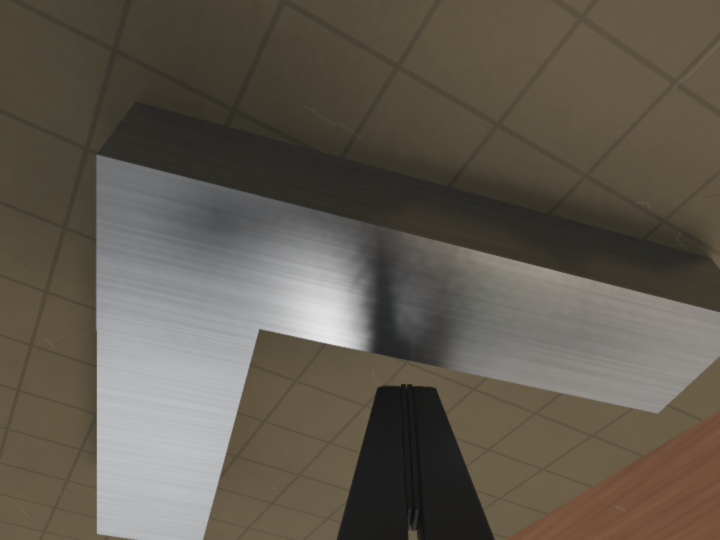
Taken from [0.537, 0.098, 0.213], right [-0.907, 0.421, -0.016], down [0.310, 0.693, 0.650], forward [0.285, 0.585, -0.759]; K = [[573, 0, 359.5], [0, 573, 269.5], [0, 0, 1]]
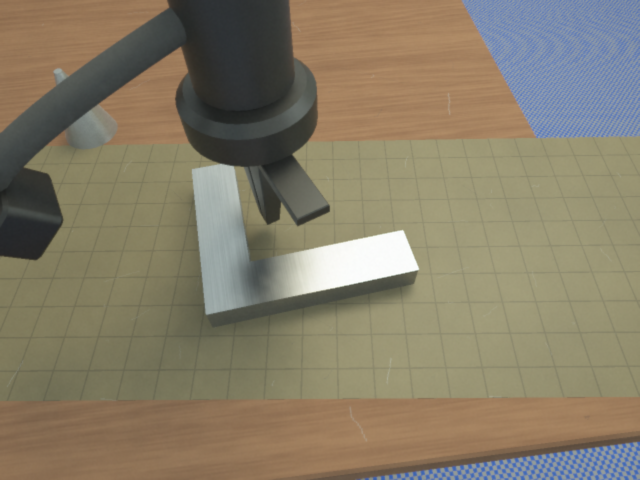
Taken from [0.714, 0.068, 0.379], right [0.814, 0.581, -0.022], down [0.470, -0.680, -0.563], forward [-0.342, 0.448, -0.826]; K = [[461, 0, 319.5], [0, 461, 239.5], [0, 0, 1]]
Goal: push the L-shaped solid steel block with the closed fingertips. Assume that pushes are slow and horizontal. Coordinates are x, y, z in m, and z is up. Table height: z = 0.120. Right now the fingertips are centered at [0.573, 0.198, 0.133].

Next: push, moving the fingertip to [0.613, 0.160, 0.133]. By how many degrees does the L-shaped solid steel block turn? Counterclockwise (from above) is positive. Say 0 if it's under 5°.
0
